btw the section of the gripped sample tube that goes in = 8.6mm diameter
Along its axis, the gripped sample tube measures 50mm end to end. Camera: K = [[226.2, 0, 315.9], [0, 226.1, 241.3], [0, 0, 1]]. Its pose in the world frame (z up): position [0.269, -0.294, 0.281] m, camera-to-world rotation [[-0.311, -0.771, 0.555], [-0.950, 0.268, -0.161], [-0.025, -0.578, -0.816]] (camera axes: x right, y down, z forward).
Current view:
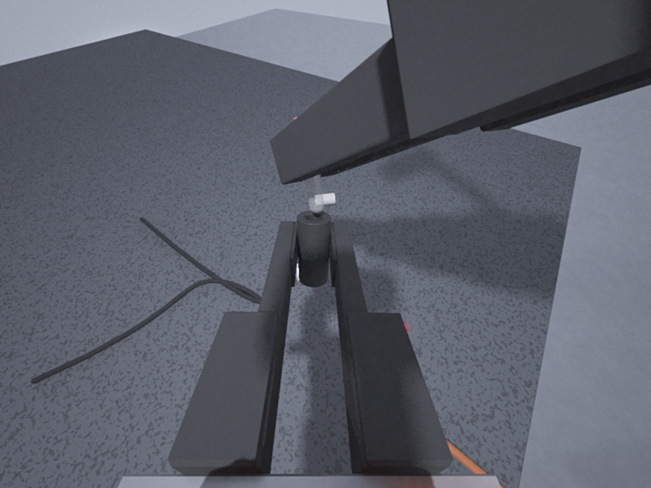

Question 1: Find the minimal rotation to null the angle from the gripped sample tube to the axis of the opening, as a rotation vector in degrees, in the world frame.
[9, 5, -3]

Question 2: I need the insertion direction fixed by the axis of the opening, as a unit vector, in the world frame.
[-0.38, 0.17, -0.91]

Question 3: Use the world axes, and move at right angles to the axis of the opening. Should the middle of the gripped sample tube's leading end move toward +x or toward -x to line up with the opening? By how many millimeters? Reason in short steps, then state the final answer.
Move to the right ≈ -2.0 mm, along [-0.32, -0.95, -0.04]
Move away from the viewer ≈ 1.3 mm, along [0.87, -0.28, -0.42]
x: -2.0 × -0.32 + 1.3 × 0.87 = 1.8 mm
So: +x, 1.8 mm

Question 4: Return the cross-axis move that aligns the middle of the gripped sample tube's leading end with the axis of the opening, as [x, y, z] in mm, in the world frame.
[1.7, 1.5, -0.5]

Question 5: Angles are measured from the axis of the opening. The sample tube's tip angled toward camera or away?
away

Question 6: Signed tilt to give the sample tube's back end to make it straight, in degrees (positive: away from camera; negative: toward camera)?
+8°

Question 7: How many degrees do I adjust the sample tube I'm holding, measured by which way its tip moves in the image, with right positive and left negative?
-8°

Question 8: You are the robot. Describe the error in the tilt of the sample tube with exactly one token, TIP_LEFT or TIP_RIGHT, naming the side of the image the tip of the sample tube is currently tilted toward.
TIP_RIGHT

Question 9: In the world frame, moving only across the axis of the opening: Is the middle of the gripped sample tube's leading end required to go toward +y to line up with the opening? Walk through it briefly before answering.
Move to the right ≈ -2.0 mm, along [-0.32, -0.95, -0.04]
Move away from the viewer ≈ 1.3 mm, along [0.87, -0.28, -0.42]
y: -2.0 × -0.95 + 1.3 × -0.28 = 1.5 mm
So: Yes

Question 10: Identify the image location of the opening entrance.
[314, 216]

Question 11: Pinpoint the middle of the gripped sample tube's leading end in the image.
[317, 212]

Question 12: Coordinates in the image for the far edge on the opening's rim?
[314, 213]

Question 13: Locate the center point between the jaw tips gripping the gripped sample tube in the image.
[305, 159]

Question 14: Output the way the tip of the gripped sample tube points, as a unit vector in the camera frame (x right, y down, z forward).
[0.12, 0.78, 0.61]

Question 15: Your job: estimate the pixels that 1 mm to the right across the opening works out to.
1.7

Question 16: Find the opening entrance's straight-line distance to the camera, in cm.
13.6 cm

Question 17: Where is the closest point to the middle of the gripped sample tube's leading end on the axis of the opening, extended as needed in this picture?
[314, 211]

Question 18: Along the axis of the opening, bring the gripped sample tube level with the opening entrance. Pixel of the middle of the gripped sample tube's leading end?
[317, 217]
